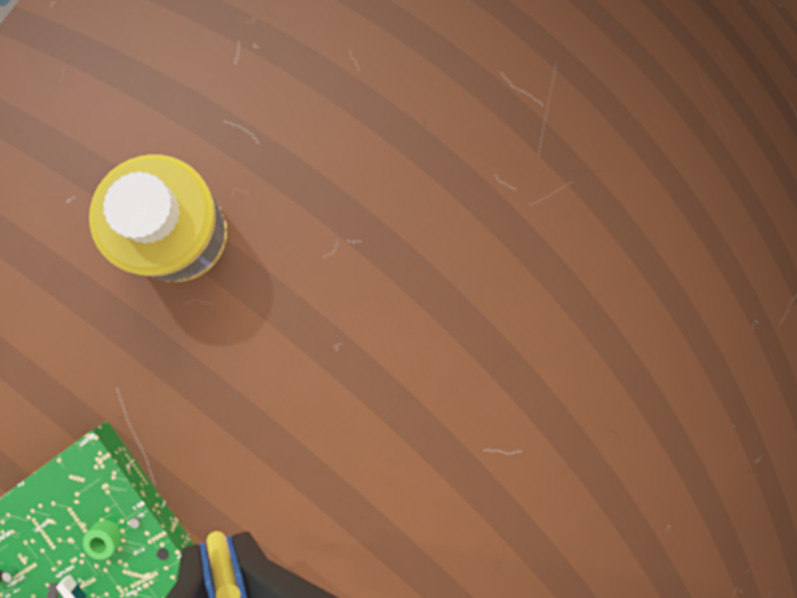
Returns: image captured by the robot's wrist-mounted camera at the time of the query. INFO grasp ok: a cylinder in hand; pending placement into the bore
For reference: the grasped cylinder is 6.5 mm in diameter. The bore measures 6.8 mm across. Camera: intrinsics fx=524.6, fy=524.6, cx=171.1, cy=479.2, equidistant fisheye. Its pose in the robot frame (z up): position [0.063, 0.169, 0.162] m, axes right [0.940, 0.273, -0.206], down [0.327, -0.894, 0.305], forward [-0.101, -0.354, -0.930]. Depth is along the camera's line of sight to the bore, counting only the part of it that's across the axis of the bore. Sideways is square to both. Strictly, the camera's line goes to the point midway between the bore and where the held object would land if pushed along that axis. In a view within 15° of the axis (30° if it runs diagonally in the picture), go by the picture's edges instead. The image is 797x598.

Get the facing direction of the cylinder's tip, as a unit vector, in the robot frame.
[-0.18, -0.12, -0.98]
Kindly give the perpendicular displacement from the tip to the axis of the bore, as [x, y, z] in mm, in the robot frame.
[-40.5, -18.7, 0.0]
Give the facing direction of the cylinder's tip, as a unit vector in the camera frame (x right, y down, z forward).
[0.00, -0.25, 0.97]
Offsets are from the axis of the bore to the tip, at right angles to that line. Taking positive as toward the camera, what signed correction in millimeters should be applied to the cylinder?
-26.0 mm
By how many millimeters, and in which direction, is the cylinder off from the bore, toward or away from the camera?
26.0 mm toward the camera
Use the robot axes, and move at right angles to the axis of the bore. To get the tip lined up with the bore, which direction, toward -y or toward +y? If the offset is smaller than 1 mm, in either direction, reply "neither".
-y
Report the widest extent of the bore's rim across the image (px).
18 px
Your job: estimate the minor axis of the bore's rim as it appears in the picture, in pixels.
15 px
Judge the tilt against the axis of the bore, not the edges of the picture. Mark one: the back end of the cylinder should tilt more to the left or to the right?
left
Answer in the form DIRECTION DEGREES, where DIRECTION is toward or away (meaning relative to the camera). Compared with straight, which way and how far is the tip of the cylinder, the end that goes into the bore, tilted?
away 9
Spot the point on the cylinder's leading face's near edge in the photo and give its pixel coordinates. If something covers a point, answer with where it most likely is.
(221, 532)
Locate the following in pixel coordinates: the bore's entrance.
(97, 545)
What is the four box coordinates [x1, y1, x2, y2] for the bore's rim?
[89, 537, 106, 553]
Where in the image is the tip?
(216, 540)
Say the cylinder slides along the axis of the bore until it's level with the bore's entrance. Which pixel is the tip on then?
(216, 539)
